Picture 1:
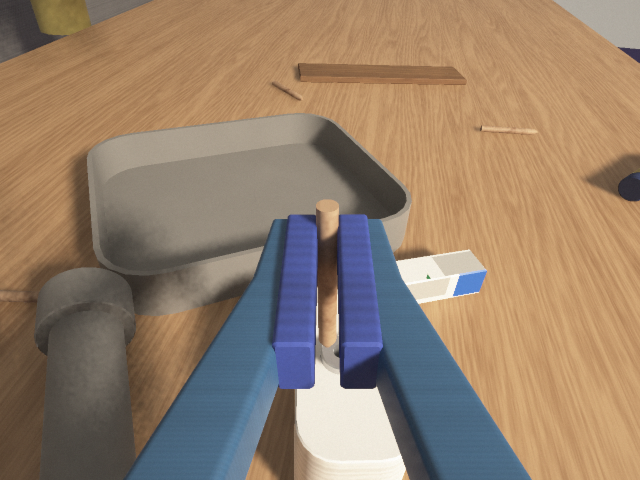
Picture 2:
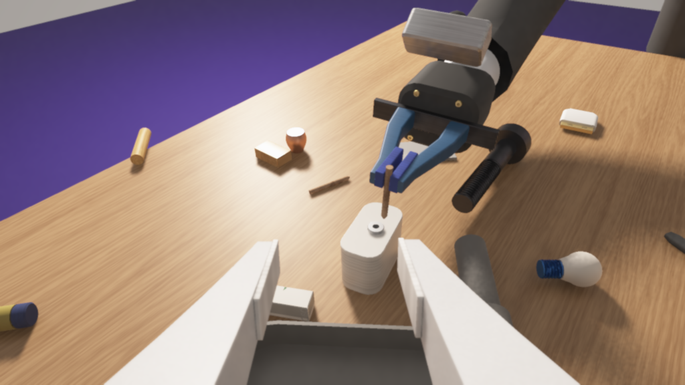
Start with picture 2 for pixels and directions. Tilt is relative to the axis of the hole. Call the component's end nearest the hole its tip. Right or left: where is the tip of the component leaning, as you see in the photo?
left

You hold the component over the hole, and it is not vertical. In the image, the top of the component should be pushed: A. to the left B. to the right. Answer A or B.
A

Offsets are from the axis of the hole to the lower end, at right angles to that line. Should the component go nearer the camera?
Yes

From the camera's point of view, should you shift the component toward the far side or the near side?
The near side

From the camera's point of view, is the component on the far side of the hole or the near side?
The far side

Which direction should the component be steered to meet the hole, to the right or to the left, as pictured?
It should be steered to the left.

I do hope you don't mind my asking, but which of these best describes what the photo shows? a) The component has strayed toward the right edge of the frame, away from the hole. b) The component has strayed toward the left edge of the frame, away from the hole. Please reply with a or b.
a

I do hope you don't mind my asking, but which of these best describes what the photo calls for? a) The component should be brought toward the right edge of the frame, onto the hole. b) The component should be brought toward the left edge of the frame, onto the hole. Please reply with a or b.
b
